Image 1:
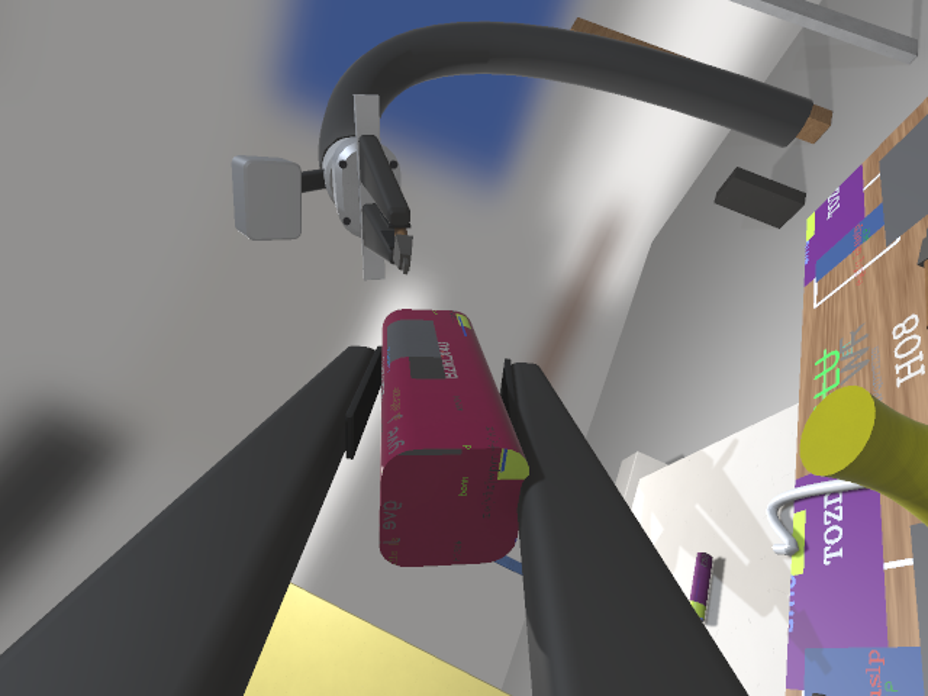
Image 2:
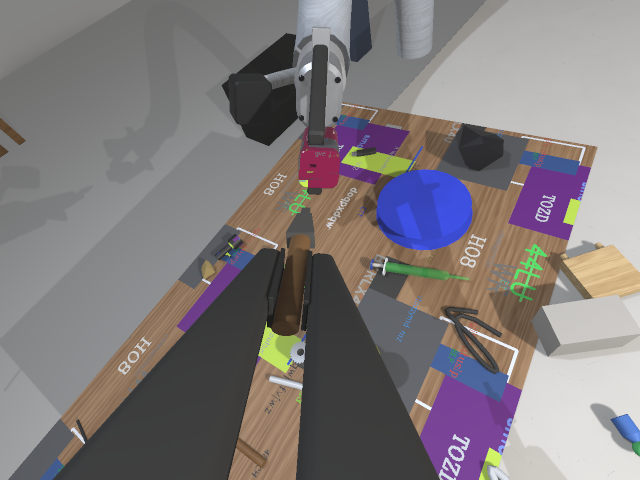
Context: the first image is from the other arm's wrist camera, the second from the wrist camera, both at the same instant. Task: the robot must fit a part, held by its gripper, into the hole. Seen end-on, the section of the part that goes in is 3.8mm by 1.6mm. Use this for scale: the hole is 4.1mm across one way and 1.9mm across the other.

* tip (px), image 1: (406, 269)
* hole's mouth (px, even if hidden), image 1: (417, 339)
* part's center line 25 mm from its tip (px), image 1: (403, 249)
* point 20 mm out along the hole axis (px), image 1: (413, 310)
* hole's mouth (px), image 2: (312, 165)
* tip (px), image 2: (306, 208)
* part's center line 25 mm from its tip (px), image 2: (301, 237)
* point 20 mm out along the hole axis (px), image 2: (311, 178)
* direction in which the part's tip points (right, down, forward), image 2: [0.04, -0.52, 0.85]
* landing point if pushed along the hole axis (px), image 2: (310, 164)
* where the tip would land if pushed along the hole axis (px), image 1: (414, 335)

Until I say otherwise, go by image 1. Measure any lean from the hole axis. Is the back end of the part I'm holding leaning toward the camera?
Yes.

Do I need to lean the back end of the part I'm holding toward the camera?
No.

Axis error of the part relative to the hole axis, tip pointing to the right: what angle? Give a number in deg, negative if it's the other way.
0
